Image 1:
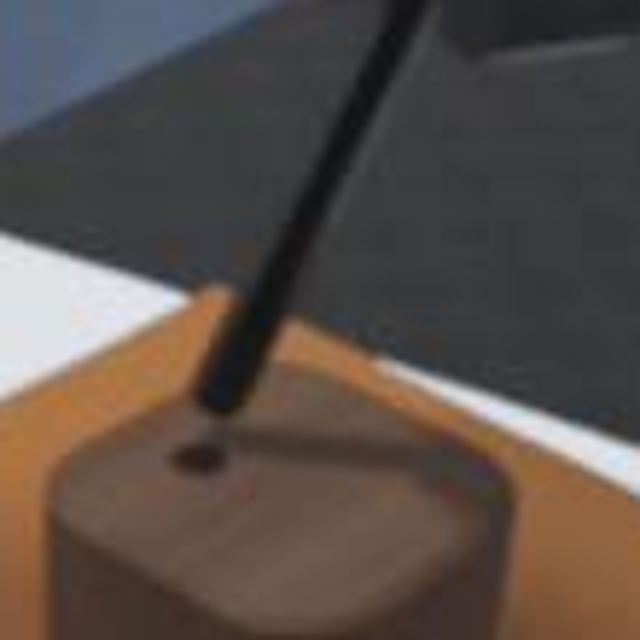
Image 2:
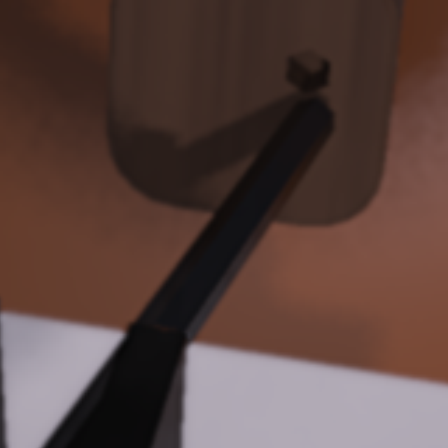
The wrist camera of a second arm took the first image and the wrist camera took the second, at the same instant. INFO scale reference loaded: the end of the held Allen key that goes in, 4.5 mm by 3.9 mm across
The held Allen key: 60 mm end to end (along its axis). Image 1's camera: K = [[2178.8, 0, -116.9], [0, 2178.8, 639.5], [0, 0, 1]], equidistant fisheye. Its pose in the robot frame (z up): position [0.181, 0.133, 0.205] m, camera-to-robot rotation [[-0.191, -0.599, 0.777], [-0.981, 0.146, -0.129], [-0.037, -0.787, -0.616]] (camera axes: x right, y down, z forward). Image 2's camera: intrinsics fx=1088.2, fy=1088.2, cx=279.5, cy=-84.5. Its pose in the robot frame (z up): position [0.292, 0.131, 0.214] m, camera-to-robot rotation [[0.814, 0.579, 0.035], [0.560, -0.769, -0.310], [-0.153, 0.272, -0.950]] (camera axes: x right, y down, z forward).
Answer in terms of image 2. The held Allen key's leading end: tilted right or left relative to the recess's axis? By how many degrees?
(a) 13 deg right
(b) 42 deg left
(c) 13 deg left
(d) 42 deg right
a

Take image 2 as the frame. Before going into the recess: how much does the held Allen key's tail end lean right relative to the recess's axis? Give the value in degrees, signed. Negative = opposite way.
-13

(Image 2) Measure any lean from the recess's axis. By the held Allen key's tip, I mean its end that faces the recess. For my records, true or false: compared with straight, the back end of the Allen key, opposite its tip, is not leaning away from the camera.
False

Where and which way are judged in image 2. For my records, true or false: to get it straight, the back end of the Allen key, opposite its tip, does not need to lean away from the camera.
True

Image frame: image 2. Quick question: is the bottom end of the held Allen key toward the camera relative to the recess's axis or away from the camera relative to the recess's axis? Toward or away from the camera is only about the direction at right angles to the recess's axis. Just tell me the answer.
away

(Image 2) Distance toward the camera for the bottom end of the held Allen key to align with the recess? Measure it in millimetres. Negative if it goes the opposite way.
2.6
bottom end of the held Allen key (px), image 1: (212, 404)
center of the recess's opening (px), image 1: (198, 459)
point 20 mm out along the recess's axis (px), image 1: (210, 214)
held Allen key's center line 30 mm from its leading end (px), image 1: (383, 60)
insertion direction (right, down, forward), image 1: [0.04, 0.79, 0.62]
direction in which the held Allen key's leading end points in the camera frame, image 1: [-0.30, 0.71, 0.64]
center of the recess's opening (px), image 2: (308, 71)
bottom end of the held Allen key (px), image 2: (316, 114)
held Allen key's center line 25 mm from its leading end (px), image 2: (186, 299)
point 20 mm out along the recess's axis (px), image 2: (275, 174)
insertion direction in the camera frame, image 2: [0.15, -0.27, 0.95]
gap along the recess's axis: 2.8 mm
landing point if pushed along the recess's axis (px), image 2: (320, 101)
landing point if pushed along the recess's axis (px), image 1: (210, 436)
